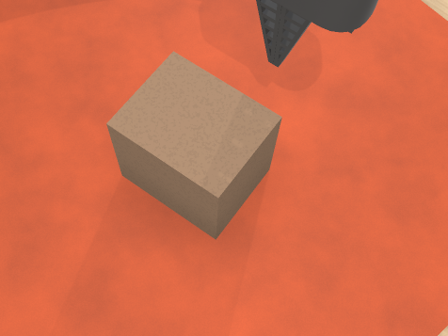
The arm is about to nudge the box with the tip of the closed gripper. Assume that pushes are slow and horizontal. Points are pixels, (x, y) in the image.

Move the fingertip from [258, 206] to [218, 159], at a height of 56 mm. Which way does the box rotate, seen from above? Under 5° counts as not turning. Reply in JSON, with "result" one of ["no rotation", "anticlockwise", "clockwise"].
{"result": "no rotation"}
